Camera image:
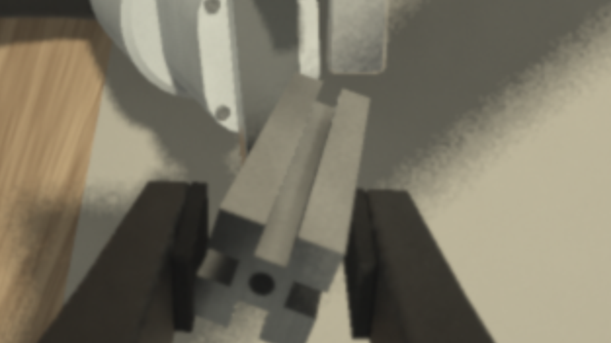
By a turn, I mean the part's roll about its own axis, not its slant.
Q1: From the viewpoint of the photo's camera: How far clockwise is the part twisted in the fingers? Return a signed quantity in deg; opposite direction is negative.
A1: 16
